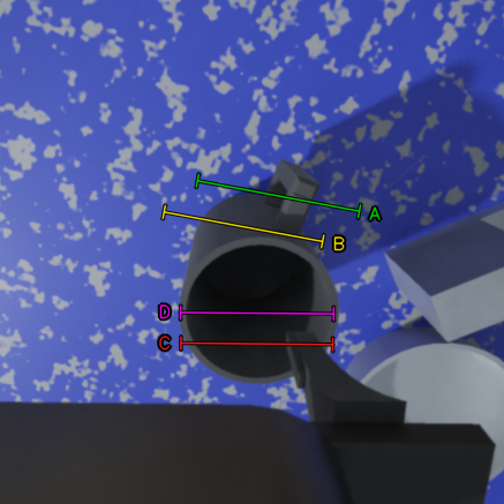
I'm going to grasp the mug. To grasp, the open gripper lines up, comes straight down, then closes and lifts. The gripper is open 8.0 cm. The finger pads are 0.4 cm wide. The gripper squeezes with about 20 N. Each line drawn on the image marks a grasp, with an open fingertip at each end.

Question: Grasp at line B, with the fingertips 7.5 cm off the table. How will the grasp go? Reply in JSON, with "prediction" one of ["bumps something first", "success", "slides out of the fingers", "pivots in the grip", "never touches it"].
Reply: {"prediction": "success"}
